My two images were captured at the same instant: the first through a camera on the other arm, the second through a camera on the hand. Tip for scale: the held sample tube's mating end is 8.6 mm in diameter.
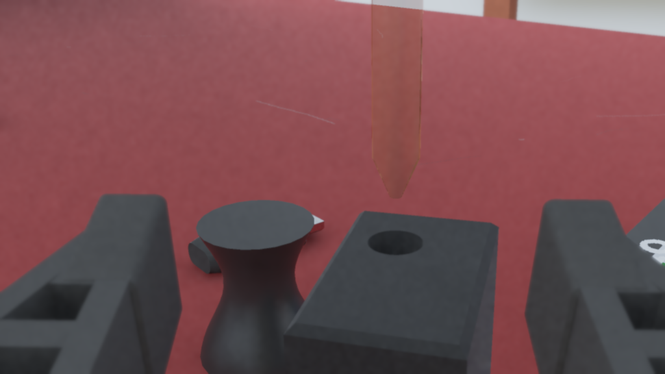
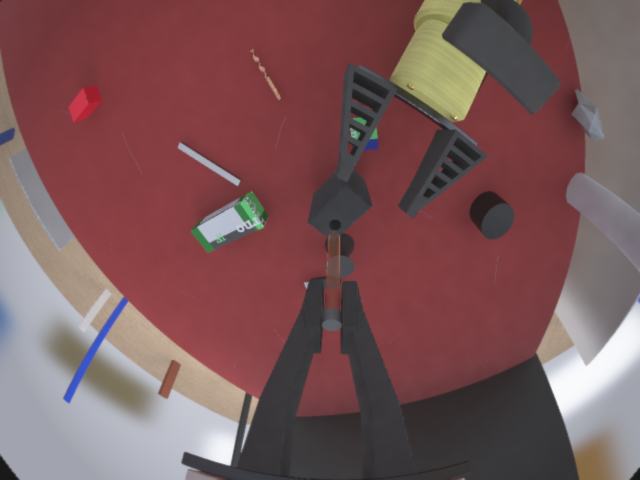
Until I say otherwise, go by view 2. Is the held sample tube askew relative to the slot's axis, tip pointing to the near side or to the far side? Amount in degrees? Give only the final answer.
0 deg

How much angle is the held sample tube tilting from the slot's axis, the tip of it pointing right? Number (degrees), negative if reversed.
0

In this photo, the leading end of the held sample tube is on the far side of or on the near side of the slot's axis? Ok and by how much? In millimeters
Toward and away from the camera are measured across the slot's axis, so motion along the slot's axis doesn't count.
0.7 mm to the far side

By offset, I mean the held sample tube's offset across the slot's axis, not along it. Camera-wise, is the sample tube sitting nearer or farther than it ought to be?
farther
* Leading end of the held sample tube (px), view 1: (395, 196)
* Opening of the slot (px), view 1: (395, 242)
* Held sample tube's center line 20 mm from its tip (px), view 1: (396, 89)
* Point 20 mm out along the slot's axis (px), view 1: (396, 139)
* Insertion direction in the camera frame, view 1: [0.02, 0.93, 0.38]
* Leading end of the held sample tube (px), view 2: (334, 231)
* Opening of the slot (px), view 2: (335, 225)
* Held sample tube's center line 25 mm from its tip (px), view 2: (333, 251)
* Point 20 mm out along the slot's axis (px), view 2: (334, 239)
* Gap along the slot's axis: 8.8 mm
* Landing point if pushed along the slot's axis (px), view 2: (334, 225)
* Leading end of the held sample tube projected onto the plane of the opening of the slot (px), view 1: (395, 240)
